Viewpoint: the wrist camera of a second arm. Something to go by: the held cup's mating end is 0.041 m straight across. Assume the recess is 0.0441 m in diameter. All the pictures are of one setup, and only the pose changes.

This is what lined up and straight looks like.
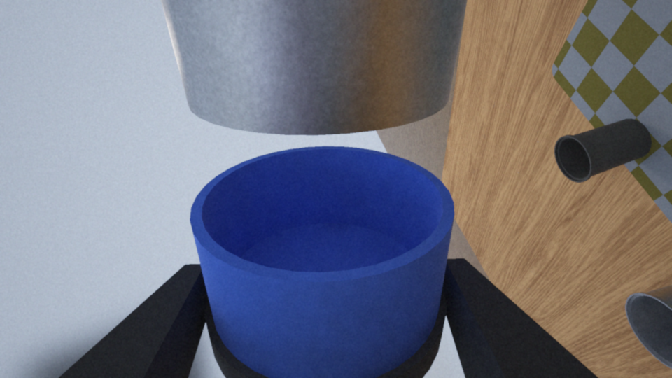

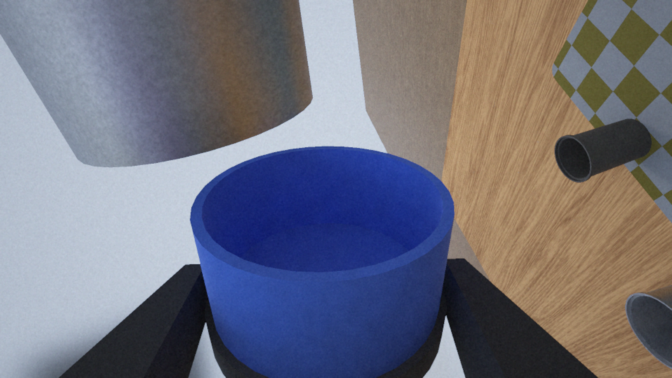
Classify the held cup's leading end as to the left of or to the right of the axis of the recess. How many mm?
20 mm left
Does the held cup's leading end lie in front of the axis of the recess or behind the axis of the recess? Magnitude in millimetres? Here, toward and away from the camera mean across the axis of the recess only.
9 mm behind
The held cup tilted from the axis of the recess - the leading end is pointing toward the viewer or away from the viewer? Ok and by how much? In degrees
2 deg toward
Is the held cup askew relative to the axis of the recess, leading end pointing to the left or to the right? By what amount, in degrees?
8 deg right
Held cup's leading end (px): (202, 116)
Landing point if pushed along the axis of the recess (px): (215, 184)
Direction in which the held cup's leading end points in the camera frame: [0.16, 0.87, 0.47]
